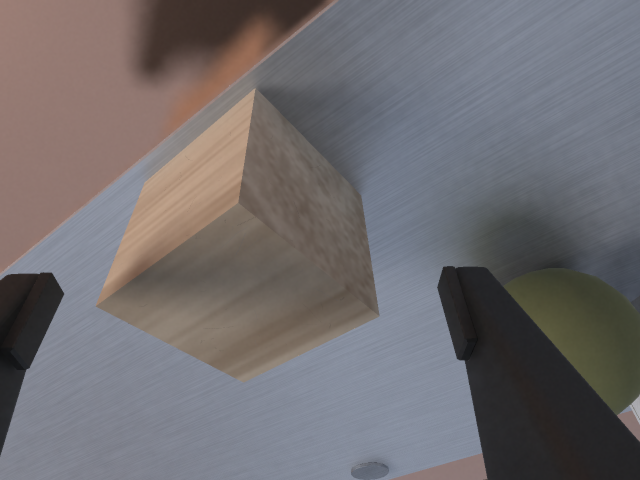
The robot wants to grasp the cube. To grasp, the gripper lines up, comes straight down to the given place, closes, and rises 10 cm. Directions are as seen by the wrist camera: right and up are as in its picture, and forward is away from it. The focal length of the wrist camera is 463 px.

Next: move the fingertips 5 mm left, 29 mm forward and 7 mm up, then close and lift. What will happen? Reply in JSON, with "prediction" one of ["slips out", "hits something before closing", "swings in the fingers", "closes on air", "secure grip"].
{"prediction": "secure grip"}

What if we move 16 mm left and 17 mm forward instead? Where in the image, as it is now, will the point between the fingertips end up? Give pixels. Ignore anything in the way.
[192, 272]

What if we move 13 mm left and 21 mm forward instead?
[209, 271]
